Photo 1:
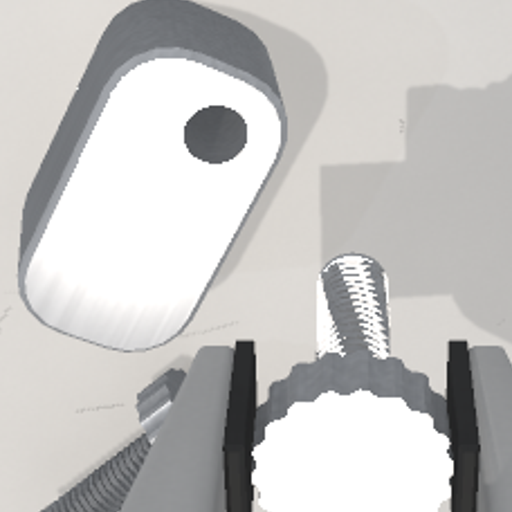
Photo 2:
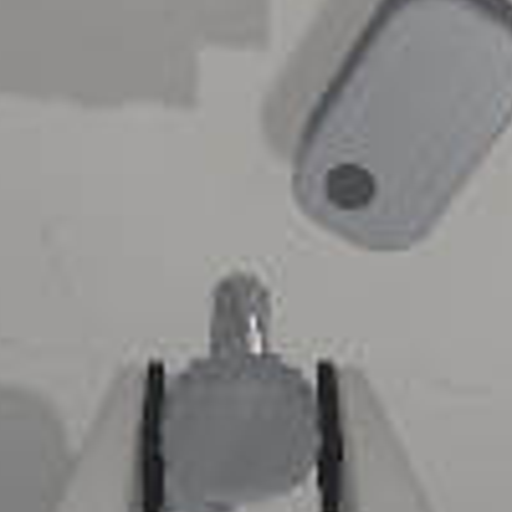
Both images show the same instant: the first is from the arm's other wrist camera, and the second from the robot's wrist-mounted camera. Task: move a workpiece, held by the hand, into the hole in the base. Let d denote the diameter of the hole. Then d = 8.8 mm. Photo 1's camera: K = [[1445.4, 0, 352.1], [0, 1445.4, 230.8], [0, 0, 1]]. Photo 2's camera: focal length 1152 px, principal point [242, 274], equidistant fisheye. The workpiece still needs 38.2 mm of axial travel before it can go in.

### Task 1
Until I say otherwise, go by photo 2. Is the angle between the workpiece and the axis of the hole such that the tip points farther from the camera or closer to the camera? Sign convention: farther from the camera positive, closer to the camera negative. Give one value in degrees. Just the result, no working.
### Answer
+2.1
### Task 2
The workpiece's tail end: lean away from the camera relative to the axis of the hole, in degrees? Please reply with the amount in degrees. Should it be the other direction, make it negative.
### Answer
-2.1
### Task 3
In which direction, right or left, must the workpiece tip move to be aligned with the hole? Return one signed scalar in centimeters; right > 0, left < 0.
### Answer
+1.25
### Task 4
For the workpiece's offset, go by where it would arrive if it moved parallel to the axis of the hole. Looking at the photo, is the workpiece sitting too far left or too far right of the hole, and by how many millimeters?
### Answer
Too far left, 12.5 mm
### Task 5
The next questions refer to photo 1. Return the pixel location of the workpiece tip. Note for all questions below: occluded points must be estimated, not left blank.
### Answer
[353, 281]
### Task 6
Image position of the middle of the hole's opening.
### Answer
[215, 134]
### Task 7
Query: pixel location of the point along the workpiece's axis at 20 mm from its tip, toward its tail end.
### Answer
[353, 387]
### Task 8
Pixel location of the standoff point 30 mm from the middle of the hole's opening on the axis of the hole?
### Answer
[235, 247]
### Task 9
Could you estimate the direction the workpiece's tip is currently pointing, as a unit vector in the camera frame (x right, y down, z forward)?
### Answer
[0.00, -0.51, 0.86]
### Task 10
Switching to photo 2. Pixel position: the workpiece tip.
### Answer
[240, 296]
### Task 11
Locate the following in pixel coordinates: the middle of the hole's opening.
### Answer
[349, 187]
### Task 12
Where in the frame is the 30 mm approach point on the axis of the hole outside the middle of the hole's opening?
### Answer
[334, 278]
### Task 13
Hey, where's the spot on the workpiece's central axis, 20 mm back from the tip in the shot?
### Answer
[240, 379]
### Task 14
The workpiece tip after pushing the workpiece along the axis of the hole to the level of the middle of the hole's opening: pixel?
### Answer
[275, 177]
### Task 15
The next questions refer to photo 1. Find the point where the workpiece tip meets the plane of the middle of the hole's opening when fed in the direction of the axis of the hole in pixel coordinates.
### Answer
[309, 133]
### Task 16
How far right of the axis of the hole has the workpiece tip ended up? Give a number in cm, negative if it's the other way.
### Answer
+1.23
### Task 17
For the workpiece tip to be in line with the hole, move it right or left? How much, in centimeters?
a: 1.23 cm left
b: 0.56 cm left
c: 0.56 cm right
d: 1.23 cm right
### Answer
a
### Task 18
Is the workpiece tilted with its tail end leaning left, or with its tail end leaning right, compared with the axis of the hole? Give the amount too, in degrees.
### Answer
8.9 degrees left
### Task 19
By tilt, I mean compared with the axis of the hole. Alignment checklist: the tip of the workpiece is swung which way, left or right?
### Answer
right
